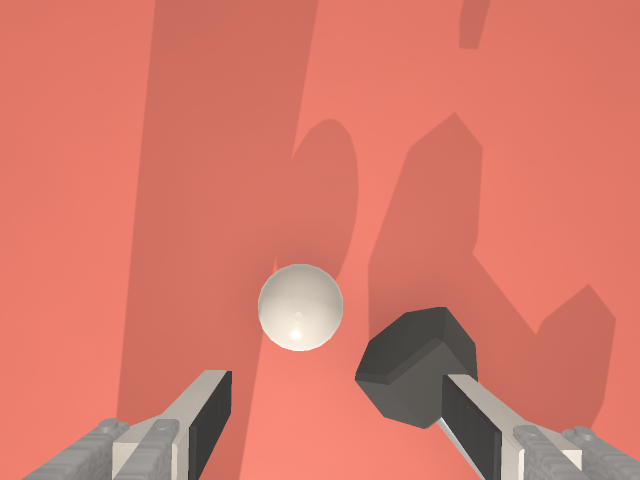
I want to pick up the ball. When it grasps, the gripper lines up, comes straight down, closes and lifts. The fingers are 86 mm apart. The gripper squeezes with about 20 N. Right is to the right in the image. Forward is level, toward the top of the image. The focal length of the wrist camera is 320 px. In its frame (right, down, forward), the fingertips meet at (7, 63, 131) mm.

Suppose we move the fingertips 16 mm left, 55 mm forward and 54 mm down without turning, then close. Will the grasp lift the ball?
No.

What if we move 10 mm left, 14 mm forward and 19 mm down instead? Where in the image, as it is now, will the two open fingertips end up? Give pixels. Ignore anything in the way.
(221, 342) and (404, 346)

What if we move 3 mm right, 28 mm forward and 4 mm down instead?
(241, 320) and (444, 324)

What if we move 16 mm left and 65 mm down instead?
(232, 341) and (373, 343)

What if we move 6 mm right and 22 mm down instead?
(256, 369) and (435, 372)
